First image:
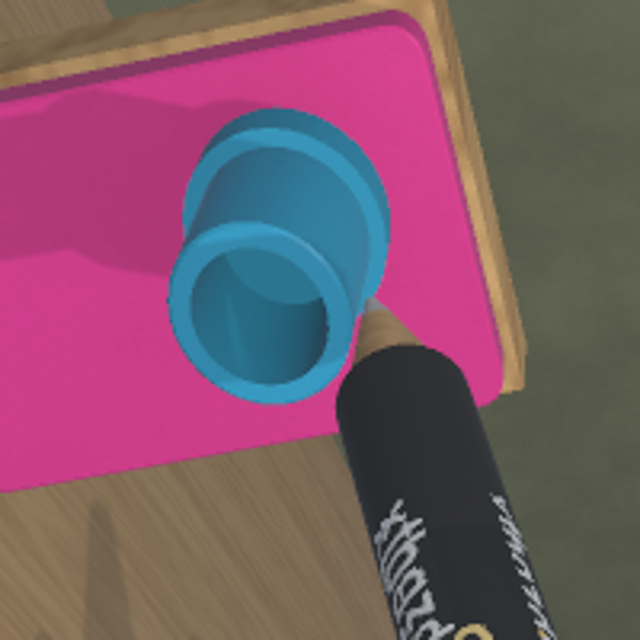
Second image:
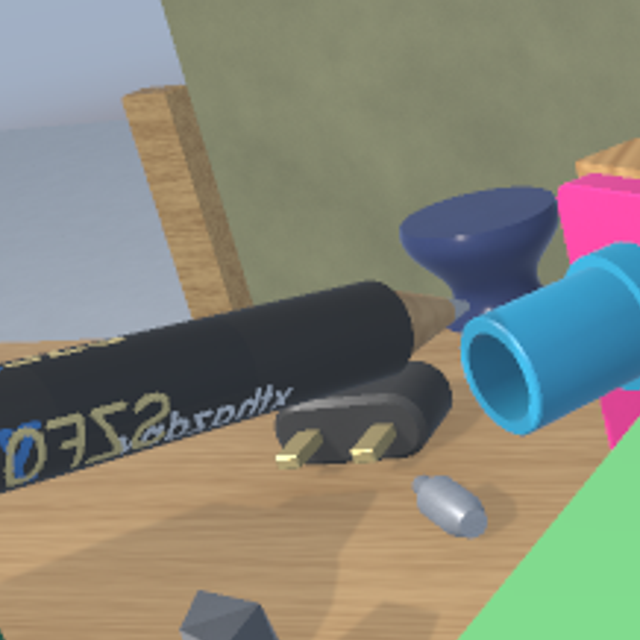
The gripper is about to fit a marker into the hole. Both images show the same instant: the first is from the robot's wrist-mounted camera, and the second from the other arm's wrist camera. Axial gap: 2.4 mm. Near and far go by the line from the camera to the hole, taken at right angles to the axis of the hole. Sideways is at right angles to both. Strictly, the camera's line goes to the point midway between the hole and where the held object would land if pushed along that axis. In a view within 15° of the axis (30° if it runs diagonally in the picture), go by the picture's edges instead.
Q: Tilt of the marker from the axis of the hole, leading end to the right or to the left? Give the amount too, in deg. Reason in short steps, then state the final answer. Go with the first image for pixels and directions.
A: Leading end at (371, 302)
30 mm back along its center line: (425, 475)
If it were straight, that would be at (344, 429)
The difference has a component of 91.8 px to the right
At about 10.48 px/mm, that's 91.8 / 10.48 = 8.8 mm
Its back end leans asin(8.8 / 30) = 17° that way, so its leading end points to the left
=> 17° left
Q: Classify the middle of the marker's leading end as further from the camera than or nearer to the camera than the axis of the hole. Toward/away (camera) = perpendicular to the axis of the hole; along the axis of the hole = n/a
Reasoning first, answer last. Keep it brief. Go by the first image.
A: The first image: leading end at (371, 302), hole at (259, 318)
The second image: leading end at (466, 305), hole at (498, 377)
Let g be the gap along the axis, d the offset away from the first image's camera, and s the offset to the right in the first image
s ≈ 10.9 mm
In the first image it looks -6.3 mm out along the axis: 0.42 g + 0.91 d - 0.06 s = -6.3
In the second image it looks -0.5 mm out along the axis: 0.87 g - 0.27 d - 0.41 s = -0.5
Solving: g = 2.3 mm, d = -7.3 mm
=> nearer
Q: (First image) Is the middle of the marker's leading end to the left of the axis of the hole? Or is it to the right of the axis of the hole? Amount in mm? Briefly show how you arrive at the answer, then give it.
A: Leading end at (371, 302), hole at (259, 318)
Gap along the axis ≈ 2.4 mm
Pushed straight in, it lands at (373, 293)
Its miss has a component of 104.0 px to the right
Scale that way ≈ 9.51 px/mm
Offset = 104.0 / 9.51 = 10.9 mm
=> 10.9 mm right
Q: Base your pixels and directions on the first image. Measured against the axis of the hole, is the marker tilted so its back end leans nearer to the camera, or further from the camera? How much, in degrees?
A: 5° further
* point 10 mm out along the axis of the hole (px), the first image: (247, 357)
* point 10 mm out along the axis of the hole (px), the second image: (446, 402)
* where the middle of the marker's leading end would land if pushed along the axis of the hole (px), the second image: (478, 300)
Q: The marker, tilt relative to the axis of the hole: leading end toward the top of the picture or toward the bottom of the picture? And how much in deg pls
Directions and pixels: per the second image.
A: 6° down
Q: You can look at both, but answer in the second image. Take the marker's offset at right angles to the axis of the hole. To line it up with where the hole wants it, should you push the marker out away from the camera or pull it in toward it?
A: Push out
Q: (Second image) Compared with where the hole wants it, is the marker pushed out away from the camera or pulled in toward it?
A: Pulled in
